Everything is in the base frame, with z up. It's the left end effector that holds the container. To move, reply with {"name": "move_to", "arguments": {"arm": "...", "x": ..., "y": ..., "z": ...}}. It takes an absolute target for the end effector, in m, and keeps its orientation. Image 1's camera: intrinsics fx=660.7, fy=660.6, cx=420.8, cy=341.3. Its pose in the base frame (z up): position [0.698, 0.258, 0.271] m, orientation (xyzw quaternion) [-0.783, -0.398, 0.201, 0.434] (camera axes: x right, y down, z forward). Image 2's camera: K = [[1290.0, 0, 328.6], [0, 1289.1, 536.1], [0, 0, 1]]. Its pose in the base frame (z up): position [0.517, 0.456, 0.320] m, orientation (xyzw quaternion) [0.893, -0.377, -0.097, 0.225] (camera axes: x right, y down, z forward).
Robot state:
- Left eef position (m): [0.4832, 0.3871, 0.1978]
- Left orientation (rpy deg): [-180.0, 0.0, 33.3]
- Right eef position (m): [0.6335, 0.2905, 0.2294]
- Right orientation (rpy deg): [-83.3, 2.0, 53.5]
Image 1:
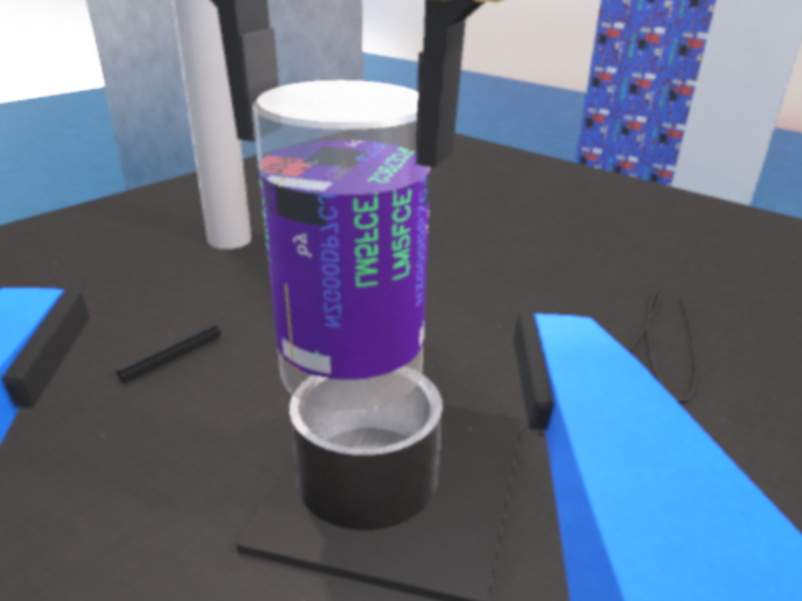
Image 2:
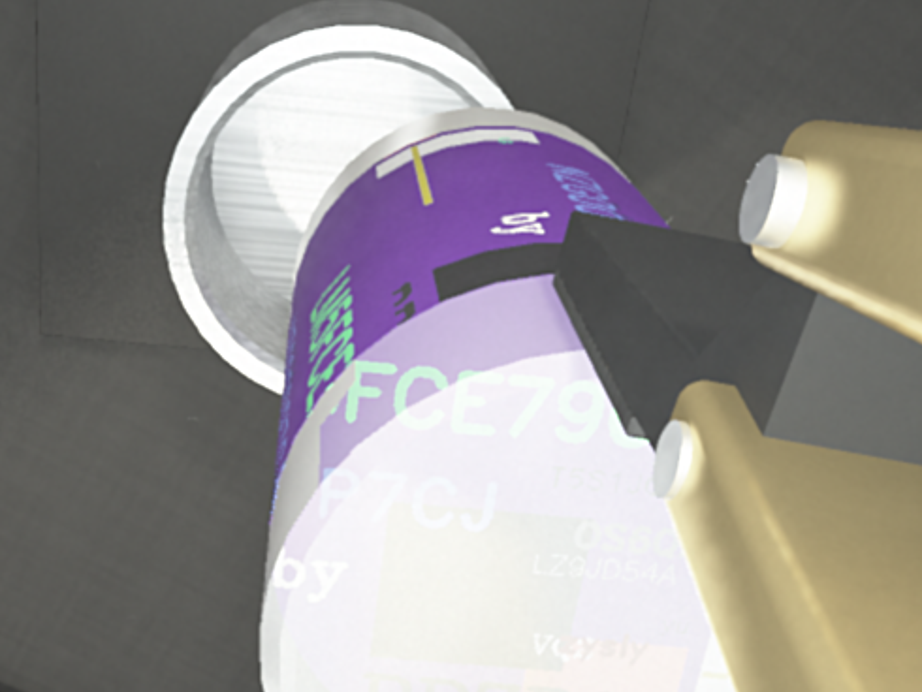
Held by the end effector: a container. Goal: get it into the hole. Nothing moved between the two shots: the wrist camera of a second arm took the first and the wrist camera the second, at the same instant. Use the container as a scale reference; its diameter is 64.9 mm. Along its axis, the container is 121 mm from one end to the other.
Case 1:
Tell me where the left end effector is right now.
[0.4832, 0.3871, 0.1978]
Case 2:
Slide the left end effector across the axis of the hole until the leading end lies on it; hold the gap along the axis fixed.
{"name": "move_to", "arguments": {"arm": "left", "x": 0.4699, "y": 0.4032, "z": 0.1978}}
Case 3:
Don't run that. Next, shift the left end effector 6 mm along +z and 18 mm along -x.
{"name": "move_to", "arguments": {"arm": "left", "x": 0.4652, "y": 0.3871, "z": 0.2038}}
